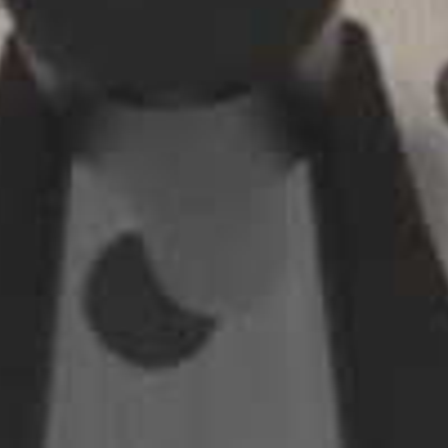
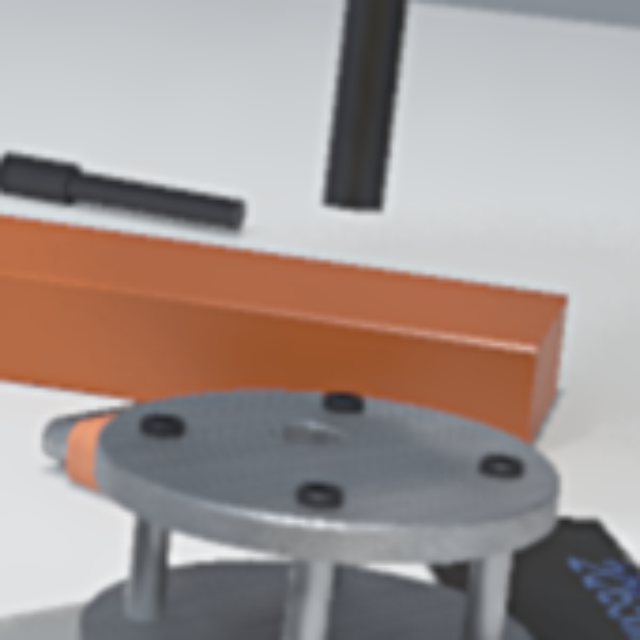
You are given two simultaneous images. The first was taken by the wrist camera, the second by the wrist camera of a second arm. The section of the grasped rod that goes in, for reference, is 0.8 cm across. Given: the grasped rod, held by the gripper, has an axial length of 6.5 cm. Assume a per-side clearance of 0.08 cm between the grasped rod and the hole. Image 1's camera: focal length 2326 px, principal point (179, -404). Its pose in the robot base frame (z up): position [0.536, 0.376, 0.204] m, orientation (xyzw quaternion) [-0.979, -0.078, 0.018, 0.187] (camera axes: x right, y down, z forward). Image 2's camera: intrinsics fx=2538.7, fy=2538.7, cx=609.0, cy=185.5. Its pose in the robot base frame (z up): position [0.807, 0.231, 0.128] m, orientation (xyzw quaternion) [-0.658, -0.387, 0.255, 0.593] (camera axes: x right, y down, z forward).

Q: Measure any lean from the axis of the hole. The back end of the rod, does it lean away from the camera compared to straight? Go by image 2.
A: Yes
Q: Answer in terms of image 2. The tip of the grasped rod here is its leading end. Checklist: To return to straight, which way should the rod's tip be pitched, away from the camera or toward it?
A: The tip should be pitched 3° away from the camera.
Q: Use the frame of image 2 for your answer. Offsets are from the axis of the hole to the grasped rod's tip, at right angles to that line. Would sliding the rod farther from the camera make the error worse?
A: No
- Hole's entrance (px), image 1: (153, 292)
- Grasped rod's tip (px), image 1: (219, 243)
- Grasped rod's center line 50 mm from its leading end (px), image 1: (186, 37)
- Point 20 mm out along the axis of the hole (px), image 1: (147, 263)
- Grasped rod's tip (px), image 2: (352, 207)
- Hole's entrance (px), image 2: (306, 434)
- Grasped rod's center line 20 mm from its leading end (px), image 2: (371, 49)
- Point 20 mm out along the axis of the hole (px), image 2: (322, 283)
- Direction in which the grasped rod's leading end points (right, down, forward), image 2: [-0.13, 0.99, 0.11]
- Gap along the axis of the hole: 31 mm
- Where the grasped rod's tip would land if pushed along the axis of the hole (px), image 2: (326, 443)
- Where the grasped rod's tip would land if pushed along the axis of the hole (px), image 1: (214, 293)
